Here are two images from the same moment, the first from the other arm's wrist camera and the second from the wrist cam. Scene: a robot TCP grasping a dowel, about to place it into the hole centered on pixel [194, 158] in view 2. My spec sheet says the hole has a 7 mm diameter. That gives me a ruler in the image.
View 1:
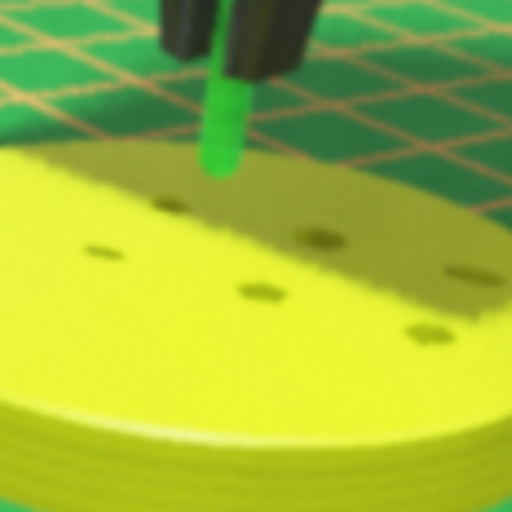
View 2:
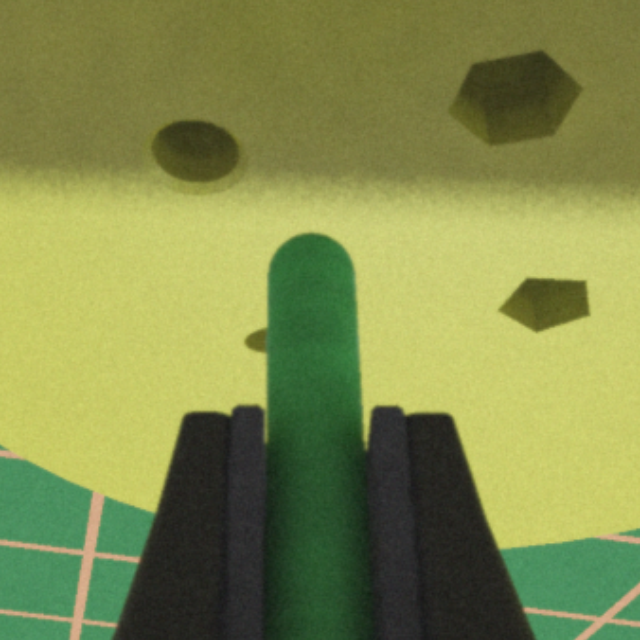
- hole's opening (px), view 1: (170, 203)
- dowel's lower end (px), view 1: (217, 176)
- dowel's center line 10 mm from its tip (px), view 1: (226, 112)
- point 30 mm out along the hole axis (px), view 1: (189, 11)
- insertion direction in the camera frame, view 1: [-0.09, 0.86, 0.51]
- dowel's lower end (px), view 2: (310, 243)
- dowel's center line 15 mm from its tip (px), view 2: (314, 413)
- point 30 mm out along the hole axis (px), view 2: (153, 502)
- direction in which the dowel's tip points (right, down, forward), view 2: [0.01, -0.78, 0.62]
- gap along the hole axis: 7 mm
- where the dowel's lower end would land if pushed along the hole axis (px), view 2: (312, 173)
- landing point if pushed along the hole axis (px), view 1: (211, 222)
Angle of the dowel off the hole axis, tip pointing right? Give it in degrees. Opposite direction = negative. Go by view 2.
-2
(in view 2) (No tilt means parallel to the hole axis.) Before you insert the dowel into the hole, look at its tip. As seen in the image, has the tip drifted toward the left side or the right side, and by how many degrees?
The left side, 2 degrees
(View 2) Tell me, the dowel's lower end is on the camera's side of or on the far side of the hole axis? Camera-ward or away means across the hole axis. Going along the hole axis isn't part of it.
far side
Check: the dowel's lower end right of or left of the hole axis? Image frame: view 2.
right
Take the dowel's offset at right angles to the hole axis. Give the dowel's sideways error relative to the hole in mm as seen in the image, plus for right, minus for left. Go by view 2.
+9 mm
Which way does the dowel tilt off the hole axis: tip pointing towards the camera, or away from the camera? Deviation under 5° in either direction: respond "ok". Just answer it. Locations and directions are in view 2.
ok
